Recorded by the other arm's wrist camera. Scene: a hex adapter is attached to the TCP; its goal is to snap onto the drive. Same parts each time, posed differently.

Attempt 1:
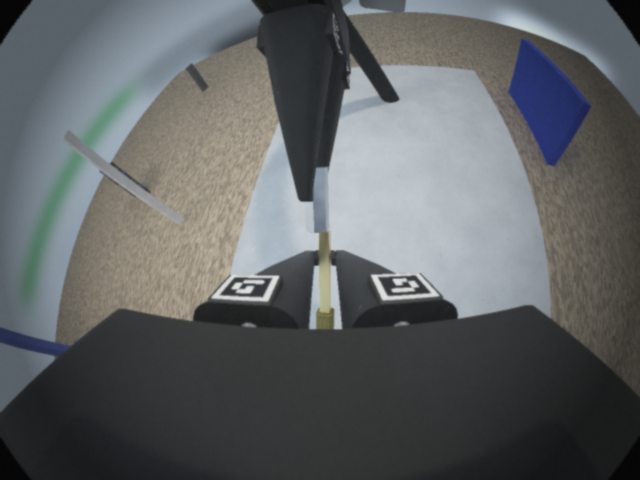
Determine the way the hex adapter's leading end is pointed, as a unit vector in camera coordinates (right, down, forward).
[0.03, 0.94, 0.35]

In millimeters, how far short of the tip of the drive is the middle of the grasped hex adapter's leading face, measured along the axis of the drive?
1 mm

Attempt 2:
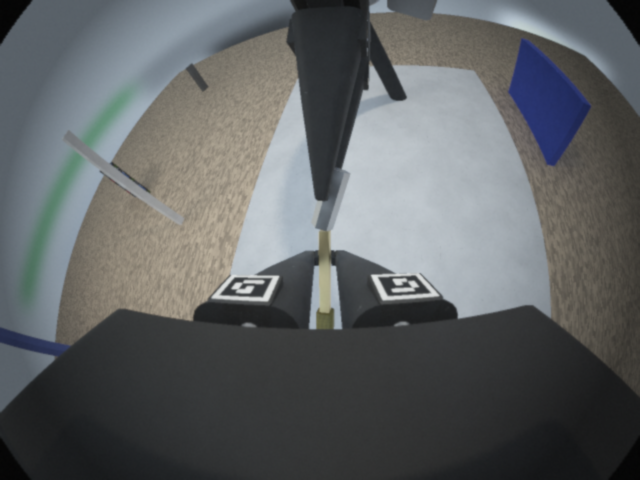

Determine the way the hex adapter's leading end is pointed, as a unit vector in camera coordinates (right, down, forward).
[-0.26, 0.86, 0.44]

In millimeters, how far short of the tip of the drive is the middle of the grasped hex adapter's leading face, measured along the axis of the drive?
2 mm

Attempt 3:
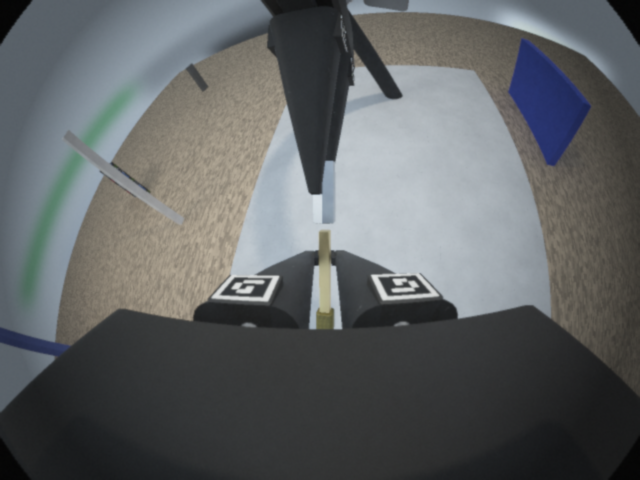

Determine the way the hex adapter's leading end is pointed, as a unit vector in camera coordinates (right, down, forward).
[0.01, 0.97, 0.24]

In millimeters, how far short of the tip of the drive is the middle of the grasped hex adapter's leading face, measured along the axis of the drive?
5 mm

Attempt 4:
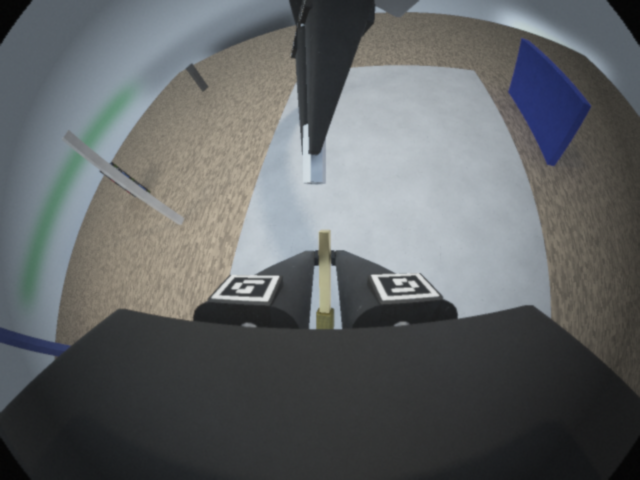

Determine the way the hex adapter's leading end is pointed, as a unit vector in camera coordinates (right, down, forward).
[0.00, 0.99, 0.13]

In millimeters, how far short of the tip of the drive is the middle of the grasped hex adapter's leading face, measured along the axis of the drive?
27 mm

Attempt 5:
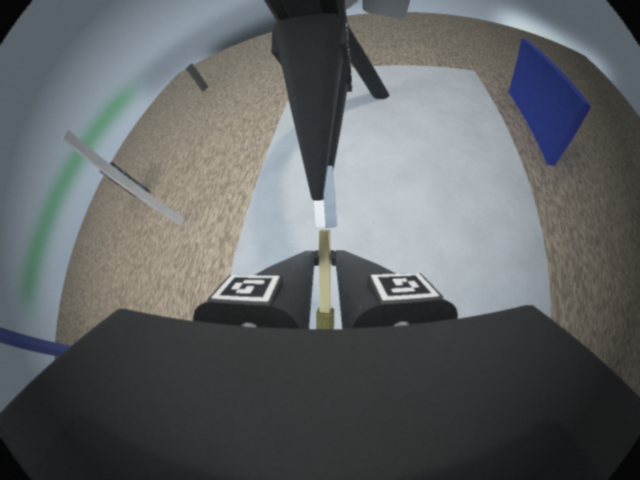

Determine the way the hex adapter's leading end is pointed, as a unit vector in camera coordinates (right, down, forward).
[0.07, 0.99, 0.11]

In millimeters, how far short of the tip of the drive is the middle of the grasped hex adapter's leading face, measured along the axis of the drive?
2 mm

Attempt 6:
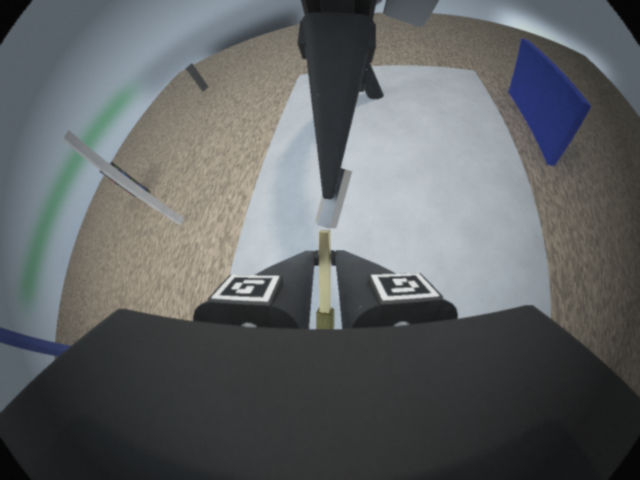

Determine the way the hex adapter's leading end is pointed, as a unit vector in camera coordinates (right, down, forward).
[-0.25, 0.92, 0.29]

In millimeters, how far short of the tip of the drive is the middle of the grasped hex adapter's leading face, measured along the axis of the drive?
3 mm

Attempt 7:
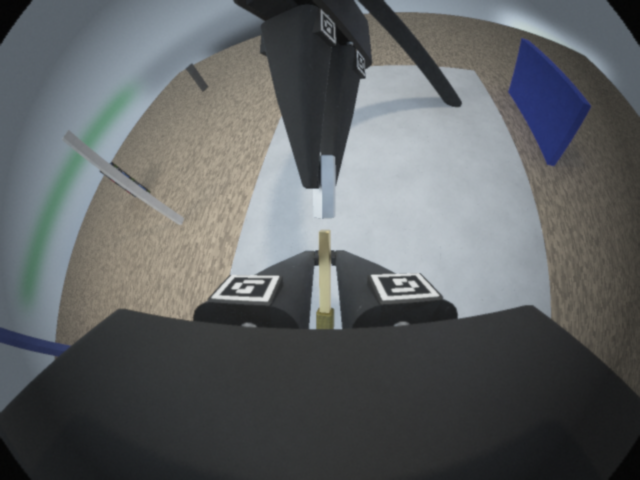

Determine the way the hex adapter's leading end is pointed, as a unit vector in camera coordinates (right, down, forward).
[0.01, 0.97, 0.24]

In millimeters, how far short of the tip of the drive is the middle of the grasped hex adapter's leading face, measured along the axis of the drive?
8 mm

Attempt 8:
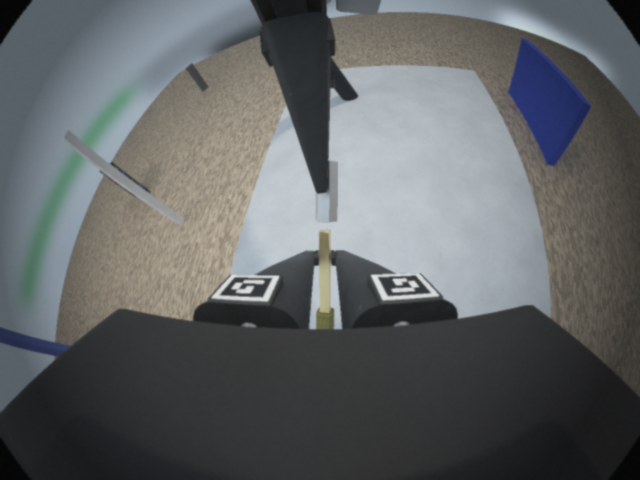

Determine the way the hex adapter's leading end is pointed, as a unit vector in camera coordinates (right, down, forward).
[0.00, 0.98, 0.20]

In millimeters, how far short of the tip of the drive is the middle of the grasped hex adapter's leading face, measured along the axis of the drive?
5 mm
